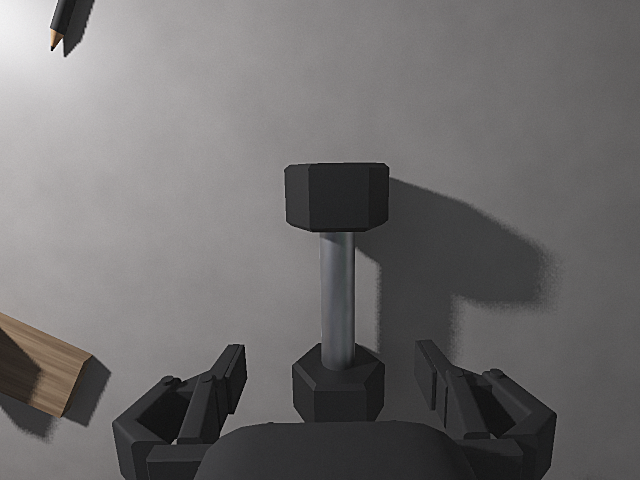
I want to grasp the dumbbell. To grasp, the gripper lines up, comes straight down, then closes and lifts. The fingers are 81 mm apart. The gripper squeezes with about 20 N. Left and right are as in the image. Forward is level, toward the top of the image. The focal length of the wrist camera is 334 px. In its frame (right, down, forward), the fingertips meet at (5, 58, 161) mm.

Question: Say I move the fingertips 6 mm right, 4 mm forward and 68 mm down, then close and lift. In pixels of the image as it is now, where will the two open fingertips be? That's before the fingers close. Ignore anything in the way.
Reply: (277, 300) and (397, 297)

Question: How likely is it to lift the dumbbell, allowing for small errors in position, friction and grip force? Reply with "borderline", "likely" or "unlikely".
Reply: unlikely

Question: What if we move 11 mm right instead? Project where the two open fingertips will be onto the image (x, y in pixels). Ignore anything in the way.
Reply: (269, 361) and (437, 357)

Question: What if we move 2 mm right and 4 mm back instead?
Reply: (249, 369) and (416, 365)

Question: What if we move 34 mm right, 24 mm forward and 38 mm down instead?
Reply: (317, 288) and (457, 284)

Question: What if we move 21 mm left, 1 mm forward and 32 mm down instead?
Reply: (222, 329) and (362, 326)
